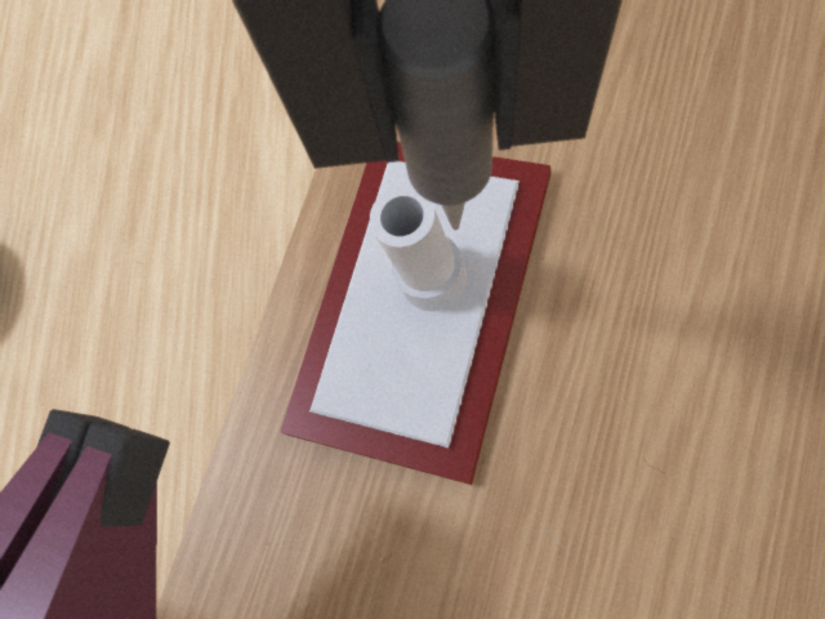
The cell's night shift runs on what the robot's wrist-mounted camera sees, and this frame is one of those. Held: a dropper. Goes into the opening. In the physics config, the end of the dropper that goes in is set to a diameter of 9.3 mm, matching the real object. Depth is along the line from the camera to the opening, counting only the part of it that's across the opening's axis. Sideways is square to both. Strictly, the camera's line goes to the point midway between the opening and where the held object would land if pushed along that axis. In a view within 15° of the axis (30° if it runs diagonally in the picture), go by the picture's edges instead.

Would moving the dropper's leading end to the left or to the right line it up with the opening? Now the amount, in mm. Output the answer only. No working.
11 mm left

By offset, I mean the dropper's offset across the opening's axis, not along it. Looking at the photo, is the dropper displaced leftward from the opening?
No

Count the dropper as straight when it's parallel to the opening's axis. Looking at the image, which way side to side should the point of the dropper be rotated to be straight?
Right

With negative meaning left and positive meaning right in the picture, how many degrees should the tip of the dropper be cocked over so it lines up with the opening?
5°

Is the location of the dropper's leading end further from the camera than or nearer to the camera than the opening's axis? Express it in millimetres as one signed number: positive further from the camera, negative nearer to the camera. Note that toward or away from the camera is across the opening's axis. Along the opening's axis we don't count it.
-12

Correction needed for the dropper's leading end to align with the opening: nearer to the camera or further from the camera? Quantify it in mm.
12 mm further

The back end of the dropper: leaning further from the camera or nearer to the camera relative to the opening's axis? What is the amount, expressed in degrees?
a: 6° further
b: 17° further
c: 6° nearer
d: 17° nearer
c

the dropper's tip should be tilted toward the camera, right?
yes

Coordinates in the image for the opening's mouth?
(401, 216)

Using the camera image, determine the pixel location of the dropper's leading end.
(455, 226)

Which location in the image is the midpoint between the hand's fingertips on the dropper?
(444, 110)

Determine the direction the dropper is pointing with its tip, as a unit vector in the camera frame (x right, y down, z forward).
[0.09, 0.25, 0.96]

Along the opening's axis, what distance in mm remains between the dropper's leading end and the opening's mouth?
8 mm

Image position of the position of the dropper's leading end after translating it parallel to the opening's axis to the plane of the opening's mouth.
(460, 239)

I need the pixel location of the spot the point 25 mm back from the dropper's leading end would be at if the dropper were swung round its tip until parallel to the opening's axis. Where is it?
(437, 177)
